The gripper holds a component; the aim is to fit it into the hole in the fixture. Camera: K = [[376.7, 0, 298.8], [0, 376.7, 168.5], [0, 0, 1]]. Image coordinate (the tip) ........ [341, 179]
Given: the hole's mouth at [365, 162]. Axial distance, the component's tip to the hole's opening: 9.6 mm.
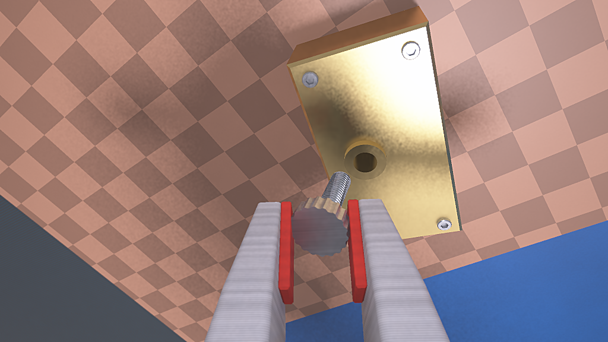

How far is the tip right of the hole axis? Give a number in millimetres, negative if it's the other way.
-6.9
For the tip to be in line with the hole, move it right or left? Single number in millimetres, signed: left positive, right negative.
-6.9
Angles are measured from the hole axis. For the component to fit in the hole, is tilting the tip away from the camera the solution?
No
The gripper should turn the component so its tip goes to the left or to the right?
So the tip goes to the left.
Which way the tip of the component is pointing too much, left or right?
It points too much to the right.
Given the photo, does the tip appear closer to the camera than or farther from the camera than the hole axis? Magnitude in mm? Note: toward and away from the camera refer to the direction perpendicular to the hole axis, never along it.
farther, 0.1 mm
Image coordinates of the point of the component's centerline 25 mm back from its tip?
[317, 232]
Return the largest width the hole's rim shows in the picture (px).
24 px
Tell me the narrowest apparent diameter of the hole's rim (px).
20 px
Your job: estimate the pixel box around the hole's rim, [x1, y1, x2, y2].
[353, 152, 377, 172]
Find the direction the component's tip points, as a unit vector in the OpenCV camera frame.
[0.31, -0.47, 0.83]
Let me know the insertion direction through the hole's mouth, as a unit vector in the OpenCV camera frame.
[0.14, -0.55, 0.82]
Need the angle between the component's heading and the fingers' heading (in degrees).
30°
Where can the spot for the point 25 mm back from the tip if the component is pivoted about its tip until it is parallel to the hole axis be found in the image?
[335, 241]
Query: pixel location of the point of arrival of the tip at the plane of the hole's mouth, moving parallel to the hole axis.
[342, 162]
